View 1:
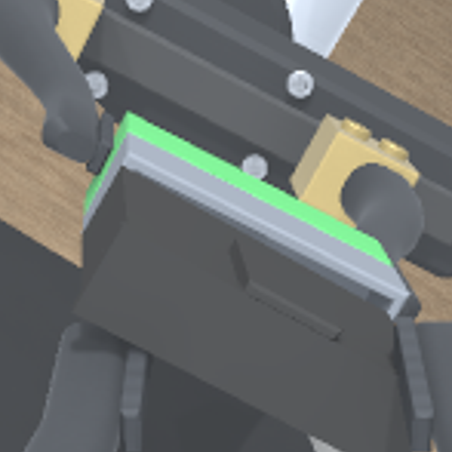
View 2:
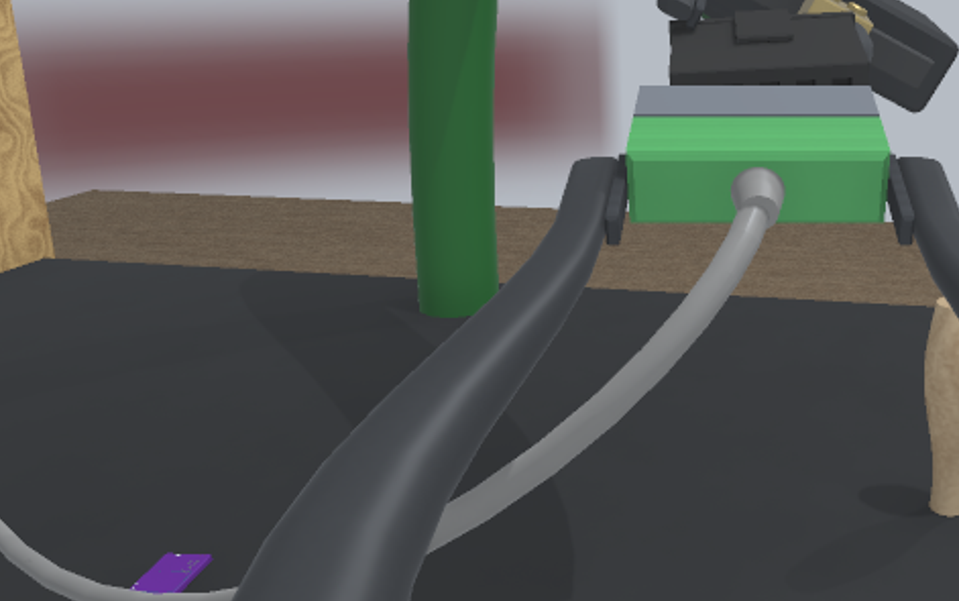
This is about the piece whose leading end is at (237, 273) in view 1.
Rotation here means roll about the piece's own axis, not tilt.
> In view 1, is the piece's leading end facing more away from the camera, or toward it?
Away

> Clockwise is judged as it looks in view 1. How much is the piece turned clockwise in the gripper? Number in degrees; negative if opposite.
31

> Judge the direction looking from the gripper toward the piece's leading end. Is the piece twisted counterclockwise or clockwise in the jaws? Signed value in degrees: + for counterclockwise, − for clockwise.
-31

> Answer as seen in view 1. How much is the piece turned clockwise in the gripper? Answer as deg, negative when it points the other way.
31
